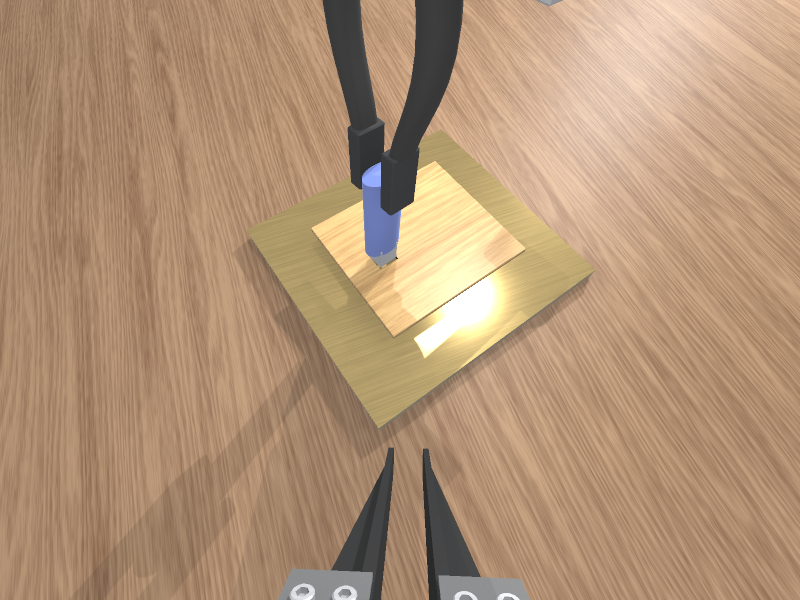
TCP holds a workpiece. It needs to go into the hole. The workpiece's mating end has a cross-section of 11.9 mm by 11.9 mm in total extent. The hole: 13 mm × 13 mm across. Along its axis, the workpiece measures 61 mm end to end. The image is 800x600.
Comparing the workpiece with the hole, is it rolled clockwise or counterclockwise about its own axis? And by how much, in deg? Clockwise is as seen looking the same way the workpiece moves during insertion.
Counterclockwise, 6°
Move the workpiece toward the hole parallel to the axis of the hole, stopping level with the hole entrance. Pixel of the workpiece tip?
(381, 258)
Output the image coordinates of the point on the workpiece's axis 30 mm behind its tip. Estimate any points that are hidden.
(382, 221)
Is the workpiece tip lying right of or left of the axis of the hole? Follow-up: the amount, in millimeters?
Left, 0.8 mm
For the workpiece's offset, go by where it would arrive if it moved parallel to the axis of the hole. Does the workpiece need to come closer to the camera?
No.
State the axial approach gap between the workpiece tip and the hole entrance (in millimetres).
0.8 mm
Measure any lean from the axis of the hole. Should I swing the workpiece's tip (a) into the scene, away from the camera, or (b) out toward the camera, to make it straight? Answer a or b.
a
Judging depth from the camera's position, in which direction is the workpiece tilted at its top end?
Away from the camera's position
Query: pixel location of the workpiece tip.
(381, 257)
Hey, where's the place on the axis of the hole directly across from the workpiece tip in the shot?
(382, 255)
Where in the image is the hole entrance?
(382, 256)
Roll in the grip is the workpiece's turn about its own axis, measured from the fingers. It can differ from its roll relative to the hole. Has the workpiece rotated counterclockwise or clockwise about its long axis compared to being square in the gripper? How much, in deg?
0°
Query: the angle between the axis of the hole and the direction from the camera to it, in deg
34°
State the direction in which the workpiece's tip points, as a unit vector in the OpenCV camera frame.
[-0.06, 0.52, 0.86]
